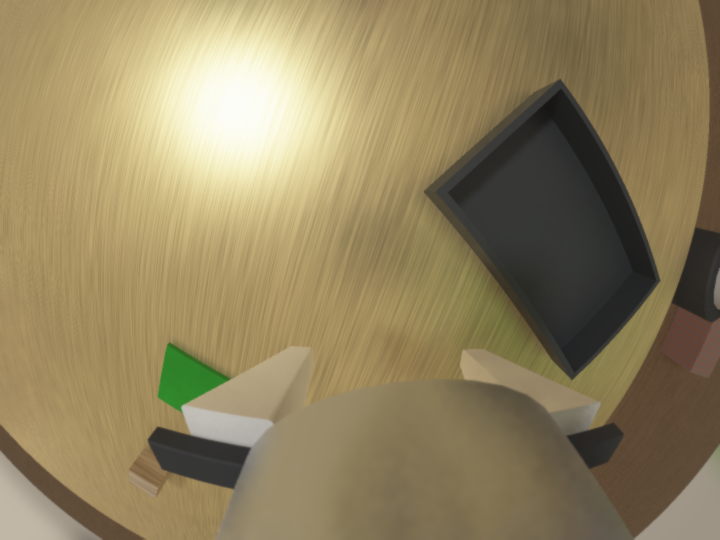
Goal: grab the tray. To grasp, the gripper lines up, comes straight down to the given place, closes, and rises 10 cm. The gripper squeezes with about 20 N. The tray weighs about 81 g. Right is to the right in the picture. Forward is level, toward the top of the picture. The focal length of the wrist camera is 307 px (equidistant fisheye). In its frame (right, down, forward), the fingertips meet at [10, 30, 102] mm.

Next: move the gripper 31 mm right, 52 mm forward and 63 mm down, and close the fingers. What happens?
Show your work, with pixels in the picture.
Open fingertips: [392, 197] and [489, 203]
Their height above the table: 8 mm
Way in: clear.
The fingers overlap it by 20 mm from their tips.
Width at the pads: 16 mm
Once gripped, the pads press on it about 15° from head-on.
Weight: about 81 g
Center of mass: [563, 238], 81 mm horizontally from the middle of where it's gripped
The pads can hold that.
Answer: It's held firmly, and lifts cleanly.

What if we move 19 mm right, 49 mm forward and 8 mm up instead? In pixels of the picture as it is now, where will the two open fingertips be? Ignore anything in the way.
[368, 212] and [539, 223]

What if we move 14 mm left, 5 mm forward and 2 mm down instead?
[273, 338] and [422, 343]
